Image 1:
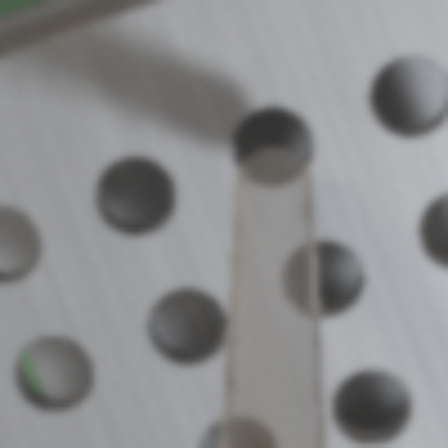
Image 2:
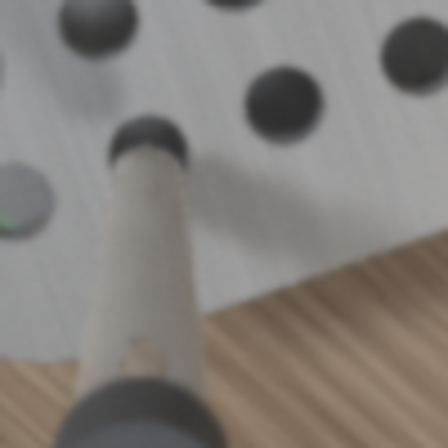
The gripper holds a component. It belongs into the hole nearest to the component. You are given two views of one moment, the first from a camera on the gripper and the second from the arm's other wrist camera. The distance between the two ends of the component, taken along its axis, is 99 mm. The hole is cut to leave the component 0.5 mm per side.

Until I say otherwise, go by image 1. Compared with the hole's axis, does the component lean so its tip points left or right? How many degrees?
0 deg
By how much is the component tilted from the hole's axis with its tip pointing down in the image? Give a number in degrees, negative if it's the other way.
-8
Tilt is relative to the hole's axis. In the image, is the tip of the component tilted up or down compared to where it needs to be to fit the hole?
up
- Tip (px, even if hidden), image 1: (274, 180)
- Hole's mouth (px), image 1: (272, 147)
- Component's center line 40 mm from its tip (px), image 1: (273, 367)
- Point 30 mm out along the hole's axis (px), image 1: (270, 220)
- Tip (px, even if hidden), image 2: (146, 182)
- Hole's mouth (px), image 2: (149, 155)
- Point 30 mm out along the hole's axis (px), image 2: (149, 245)
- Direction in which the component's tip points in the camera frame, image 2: [0.01, 0.05, 1.00]
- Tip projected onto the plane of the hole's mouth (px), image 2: (146, 149)
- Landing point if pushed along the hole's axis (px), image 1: (274, 152)
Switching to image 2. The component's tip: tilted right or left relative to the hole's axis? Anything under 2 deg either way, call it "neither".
neither
